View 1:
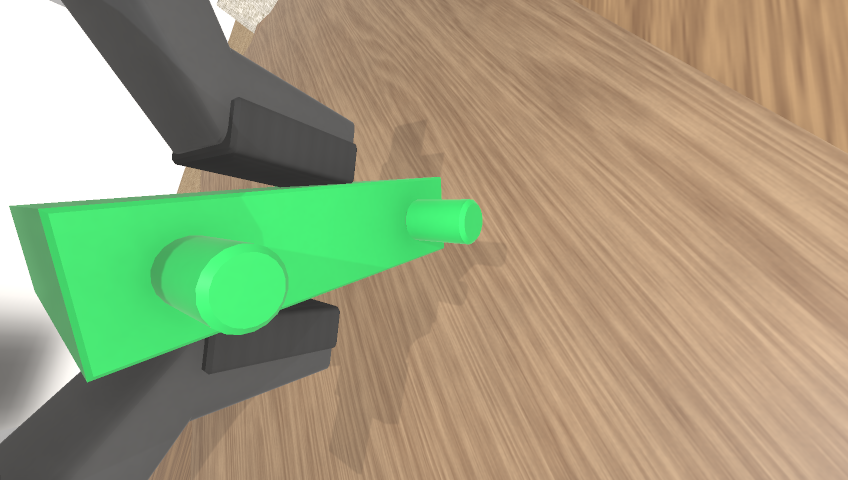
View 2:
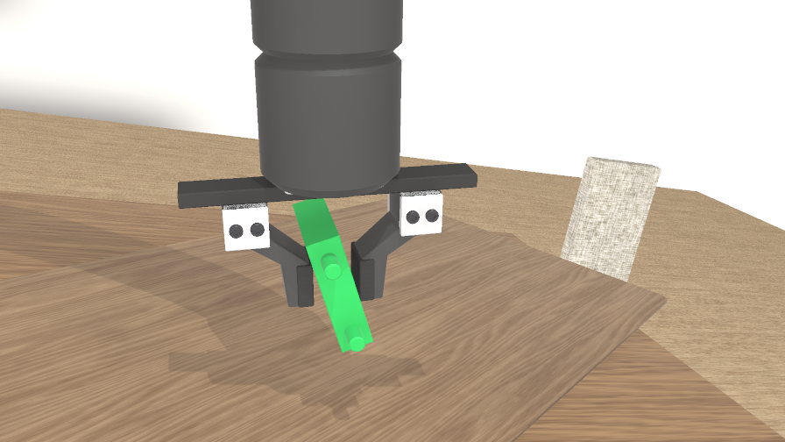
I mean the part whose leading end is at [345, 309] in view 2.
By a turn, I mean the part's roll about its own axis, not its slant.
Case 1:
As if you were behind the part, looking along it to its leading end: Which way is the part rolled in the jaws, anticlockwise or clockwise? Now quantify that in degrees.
15 degrees clockwise
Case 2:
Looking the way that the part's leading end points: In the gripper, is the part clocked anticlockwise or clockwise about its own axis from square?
clockwise
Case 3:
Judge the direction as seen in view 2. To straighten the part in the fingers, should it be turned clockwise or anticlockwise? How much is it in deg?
15 degrees clockwise
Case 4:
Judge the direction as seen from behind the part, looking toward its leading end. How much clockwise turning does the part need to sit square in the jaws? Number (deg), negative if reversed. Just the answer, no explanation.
-15
